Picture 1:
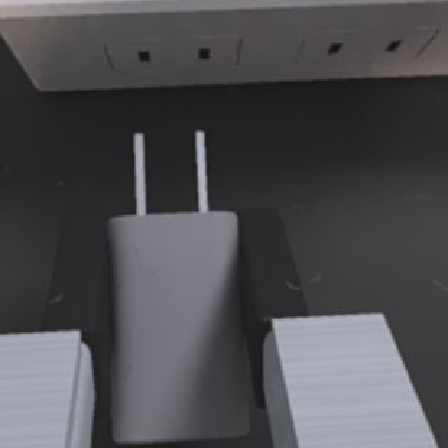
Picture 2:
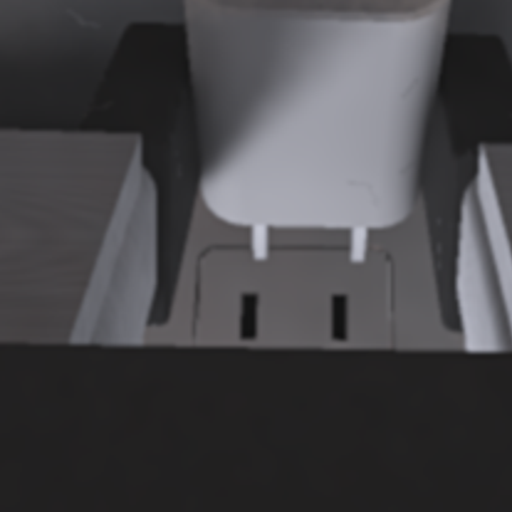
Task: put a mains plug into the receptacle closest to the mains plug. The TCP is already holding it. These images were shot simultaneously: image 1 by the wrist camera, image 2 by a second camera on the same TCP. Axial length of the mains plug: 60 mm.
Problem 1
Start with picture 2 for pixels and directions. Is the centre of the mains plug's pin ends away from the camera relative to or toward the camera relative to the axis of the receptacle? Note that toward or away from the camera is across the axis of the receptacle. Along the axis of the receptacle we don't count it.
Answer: Away

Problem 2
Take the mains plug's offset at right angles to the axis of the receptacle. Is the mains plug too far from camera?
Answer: Yes

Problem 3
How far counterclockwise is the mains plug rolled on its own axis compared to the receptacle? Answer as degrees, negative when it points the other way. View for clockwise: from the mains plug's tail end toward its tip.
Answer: -1

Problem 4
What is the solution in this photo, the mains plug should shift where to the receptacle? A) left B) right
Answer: A

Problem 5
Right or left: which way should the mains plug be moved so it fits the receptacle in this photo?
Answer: left

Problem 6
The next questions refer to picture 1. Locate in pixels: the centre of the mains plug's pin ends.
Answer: (169, 135)

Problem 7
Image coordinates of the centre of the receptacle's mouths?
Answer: (174, 55)

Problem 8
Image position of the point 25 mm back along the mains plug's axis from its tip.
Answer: (174, 254)

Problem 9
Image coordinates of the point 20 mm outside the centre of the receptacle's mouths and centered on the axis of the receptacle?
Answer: (178, 147)

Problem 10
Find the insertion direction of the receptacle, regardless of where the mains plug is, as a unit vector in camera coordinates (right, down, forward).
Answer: [-0.06, -0.97, 0.22]

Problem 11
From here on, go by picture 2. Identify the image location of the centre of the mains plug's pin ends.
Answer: (309, 239)

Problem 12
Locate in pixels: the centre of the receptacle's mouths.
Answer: (294, 316)

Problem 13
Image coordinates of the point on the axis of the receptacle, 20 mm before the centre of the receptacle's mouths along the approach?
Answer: (295, 251)

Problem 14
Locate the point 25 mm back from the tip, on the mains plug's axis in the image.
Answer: (312, 140)

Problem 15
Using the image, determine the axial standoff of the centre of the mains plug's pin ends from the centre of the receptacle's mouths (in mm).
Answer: 17 mm

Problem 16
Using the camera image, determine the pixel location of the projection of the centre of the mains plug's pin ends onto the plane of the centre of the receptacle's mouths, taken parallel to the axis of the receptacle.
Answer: (307, 294)

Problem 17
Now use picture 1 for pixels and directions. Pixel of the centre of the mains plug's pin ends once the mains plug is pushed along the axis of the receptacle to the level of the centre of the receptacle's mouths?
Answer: (166, 60)
